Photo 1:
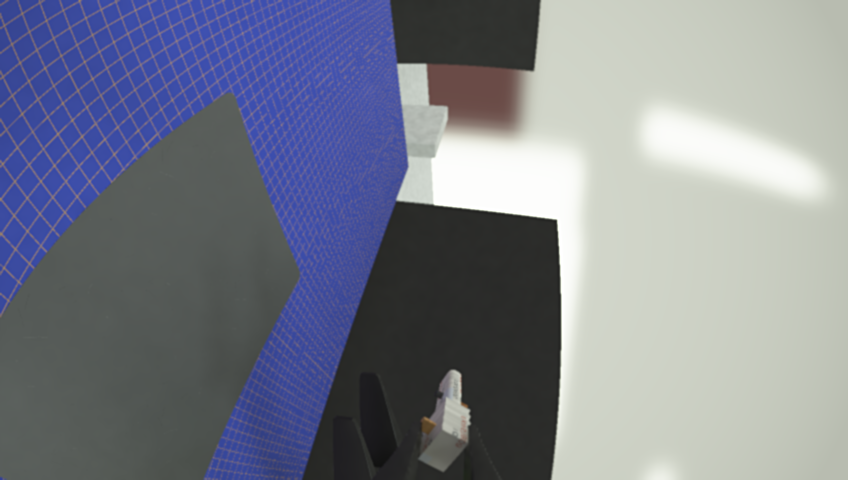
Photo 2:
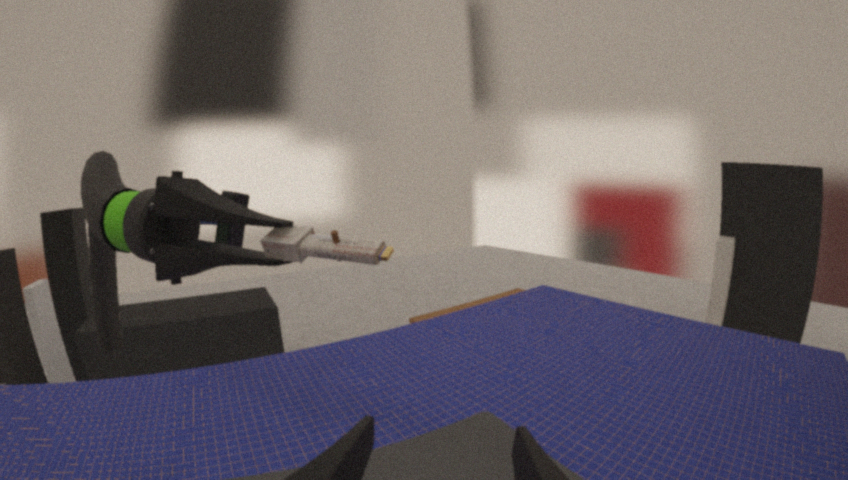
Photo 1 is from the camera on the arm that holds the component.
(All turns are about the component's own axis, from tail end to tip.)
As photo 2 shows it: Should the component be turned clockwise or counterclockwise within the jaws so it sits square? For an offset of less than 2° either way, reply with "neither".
Clockwise
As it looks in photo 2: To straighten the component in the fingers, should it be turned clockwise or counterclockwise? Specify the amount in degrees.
Clockwise, 29°
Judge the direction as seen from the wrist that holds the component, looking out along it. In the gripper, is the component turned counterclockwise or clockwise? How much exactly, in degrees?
Clockwise, 29°
